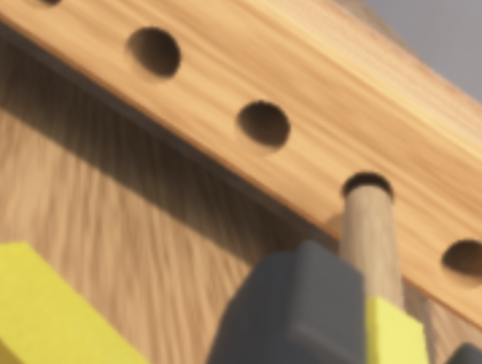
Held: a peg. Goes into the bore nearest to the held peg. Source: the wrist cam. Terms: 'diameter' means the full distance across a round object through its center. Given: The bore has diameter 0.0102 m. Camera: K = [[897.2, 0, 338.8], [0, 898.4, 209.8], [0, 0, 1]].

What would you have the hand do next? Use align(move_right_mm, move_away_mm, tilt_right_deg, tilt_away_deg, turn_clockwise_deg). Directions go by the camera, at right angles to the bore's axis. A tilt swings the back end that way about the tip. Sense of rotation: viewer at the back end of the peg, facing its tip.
align(-0.1, -0.2, 0, 0, 0)

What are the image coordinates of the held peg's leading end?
[367, 210]

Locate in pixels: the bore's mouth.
[366, 197]

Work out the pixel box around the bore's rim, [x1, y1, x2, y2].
[339, 171, 394, 224]

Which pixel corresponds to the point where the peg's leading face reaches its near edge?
[367, 186]

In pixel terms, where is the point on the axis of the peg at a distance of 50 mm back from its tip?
[371, 334]

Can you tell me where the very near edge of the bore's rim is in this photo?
[366, 171]

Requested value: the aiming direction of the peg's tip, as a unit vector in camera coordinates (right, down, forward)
[0.02, -0.30, 0.95]

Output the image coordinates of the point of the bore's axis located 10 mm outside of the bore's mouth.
[367, 214]

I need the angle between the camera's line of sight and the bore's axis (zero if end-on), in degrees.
17°

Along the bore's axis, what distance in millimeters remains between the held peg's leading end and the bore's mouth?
7 mm

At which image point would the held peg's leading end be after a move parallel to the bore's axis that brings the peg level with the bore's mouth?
[367, 199]
